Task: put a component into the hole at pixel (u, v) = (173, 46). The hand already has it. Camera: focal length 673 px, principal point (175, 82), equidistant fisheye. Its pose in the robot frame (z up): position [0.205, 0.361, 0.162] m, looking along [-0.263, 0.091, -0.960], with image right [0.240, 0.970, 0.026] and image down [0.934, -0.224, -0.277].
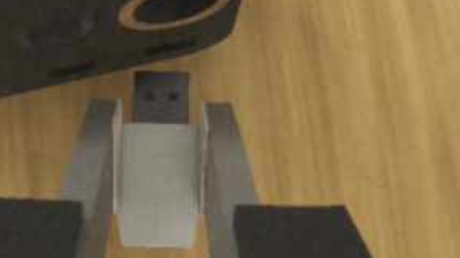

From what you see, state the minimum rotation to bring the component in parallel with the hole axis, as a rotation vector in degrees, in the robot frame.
[0, -1, 15]
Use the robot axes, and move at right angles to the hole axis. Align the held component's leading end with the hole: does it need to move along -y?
No
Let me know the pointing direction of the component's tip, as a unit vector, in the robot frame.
[-0.97, 0.26, 0.01]
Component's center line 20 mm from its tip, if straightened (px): (183, 161)
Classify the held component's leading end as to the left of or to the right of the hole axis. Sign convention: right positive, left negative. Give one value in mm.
-4.2
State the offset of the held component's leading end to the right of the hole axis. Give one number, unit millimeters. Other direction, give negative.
-4.2
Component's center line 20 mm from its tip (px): (159, 164)
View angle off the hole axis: 72 degrees
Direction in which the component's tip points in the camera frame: [0.02, -0.96, 0.26]
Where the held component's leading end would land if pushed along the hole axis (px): (153, 40)
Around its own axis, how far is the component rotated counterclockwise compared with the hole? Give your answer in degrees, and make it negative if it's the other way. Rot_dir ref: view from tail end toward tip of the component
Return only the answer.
0
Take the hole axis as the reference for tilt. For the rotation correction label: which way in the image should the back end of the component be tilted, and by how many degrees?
Right, 15°
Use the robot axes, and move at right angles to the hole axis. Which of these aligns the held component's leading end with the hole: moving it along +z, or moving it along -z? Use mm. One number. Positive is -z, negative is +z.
7.7
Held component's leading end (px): (161, 74)
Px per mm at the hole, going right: 4.2
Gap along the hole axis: 8.2 mm
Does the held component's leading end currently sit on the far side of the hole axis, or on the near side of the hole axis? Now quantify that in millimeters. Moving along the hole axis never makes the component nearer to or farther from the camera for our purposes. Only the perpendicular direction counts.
Near side, 8.1 mm
